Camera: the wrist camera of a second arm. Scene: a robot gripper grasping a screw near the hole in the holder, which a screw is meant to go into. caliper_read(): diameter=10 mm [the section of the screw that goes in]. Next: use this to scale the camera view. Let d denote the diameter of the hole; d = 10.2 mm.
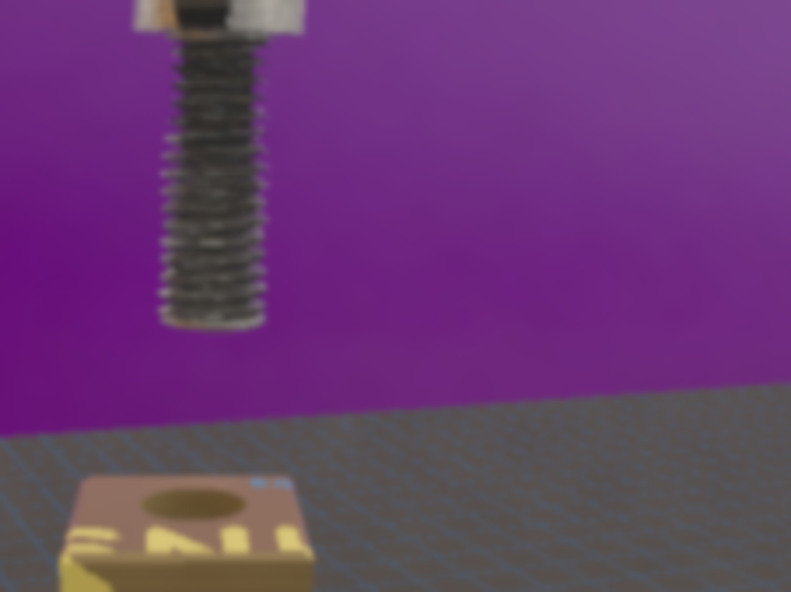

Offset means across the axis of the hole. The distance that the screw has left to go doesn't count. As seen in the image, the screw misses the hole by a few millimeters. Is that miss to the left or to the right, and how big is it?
To the right, 2 mm
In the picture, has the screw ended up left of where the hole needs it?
No
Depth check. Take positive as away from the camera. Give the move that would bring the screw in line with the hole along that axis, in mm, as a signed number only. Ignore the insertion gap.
+3
